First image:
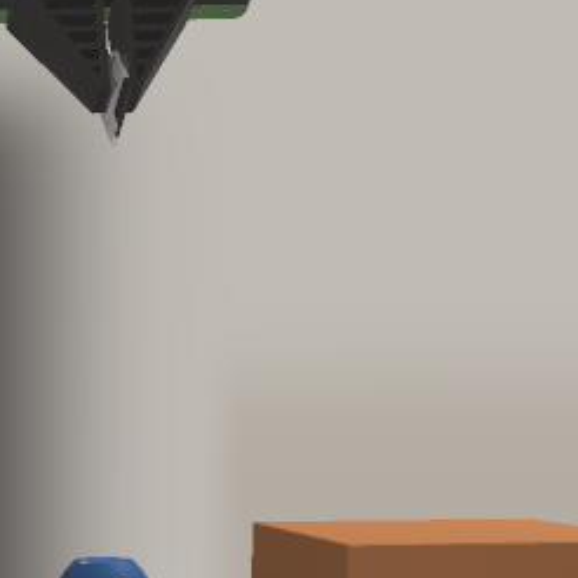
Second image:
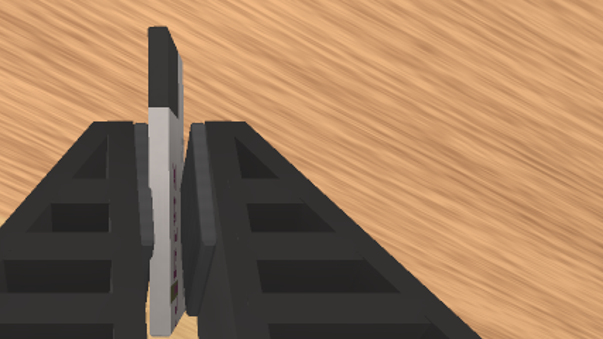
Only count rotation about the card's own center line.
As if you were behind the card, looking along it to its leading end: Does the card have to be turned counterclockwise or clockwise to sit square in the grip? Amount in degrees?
10 degrees clockwise
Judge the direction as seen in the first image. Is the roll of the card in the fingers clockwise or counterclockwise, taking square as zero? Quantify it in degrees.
10 degrees clockwise
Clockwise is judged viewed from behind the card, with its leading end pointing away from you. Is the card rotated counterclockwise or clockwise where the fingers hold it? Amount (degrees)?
10 degrees counterclockwise
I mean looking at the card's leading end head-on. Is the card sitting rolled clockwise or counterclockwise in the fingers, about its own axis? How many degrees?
10 degrees clockwise
